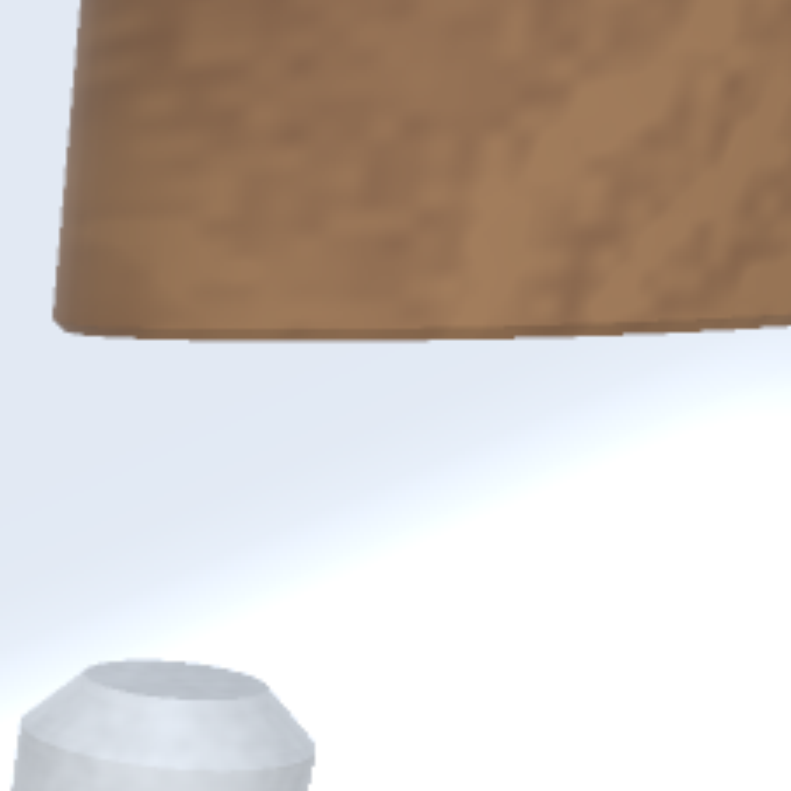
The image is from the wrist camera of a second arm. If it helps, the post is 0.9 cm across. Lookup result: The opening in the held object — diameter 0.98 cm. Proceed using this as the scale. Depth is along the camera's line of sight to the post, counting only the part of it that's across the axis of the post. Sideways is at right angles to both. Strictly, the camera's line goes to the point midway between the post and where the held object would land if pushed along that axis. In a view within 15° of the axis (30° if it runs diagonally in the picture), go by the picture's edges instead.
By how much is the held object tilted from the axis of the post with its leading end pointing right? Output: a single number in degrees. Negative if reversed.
3
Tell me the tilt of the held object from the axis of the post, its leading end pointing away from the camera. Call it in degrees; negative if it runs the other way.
0
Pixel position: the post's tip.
(174, 679)
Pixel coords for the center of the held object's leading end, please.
(434, 319)
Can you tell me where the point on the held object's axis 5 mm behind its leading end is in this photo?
(465, 126)
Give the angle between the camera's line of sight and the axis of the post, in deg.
78°
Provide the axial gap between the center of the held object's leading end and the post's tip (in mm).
11 mm
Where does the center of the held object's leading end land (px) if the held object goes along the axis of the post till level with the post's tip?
(354, 698)
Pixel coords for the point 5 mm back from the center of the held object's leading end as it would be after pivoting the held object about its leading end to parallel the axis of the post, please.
(475, 126)
